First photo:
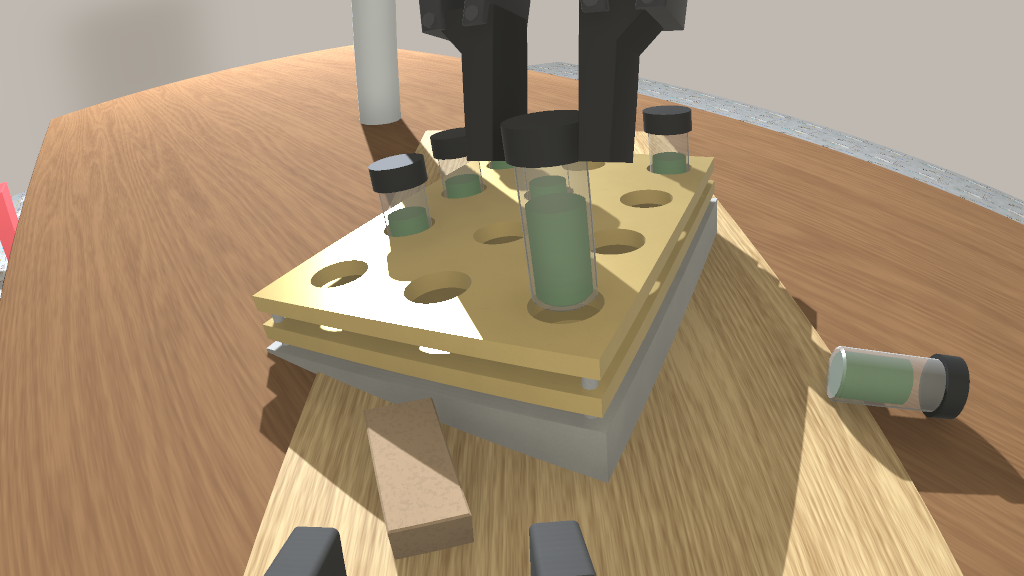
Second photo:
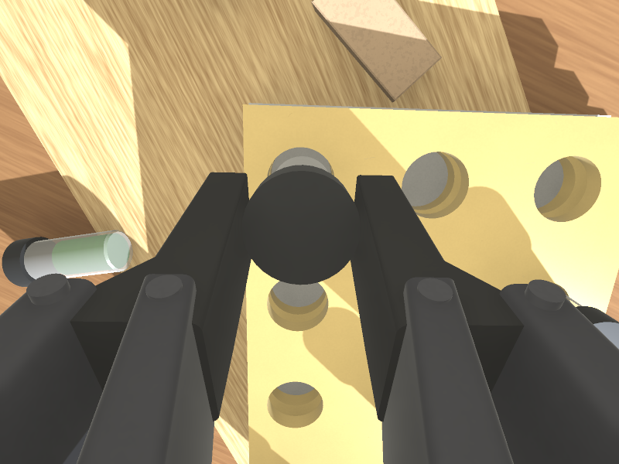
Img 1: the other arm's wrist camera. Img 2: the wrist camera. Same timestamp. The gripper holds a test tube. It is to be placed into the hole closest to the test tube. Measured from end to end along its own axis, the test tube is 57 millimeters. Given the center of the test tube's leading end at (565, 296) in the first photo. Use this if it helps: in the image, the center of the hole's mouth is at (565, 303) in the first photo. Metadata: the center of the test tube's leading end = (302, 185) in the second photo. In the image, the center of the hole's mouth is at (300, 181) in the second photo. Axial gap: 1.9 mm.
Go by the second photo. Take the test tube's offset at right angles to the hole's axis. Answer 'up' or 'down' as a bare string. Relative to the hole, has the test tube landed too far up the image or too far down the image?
down
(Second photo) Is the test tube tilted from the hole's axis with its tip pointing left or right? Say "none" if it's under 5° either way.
none
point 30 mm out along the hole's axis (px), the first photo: (556, 215)
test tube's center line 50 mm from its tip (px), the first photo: (548, 143)
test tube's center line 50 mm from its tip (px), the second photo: (301, 221)
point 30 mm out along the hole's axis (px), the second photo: (300, 198)
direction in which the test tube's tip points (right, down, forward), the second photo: [-0.02, -0.29, 0.96]
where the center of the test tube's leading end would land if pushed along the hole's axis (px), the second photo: (302, 185)
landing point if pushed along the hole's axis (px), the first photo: (565, 301)
